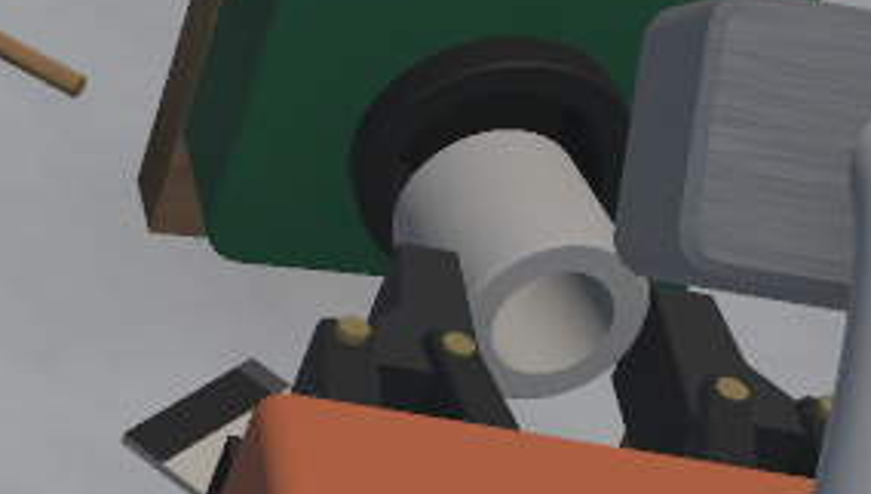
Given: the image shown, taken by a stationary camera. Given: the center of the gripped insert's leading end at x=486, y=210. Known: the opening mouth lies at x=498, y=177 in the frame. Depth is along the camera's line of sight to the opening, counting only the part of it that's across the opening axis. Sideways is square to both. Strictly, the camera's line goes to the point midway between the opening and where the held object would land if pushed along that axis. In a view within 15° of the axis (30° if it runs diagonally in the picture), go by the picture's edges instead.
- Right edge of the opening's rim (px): x=603, y=142
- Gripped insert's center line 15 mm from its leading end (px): x=520, y=267
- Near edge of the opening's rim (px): x=471, y=99
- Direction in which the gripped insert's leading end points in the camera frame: [-0.13, -0.57, 0.81]
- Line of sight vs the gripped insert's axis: 41°
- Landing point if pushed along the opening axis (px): x=481, y=197

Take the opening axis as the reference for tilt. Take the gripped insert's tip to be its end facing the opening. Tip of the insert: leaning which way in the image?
Left

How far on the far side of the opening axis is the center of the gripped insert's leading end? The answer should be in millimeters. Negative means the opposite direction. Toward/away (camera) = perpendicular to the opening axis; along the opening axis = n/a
2.7
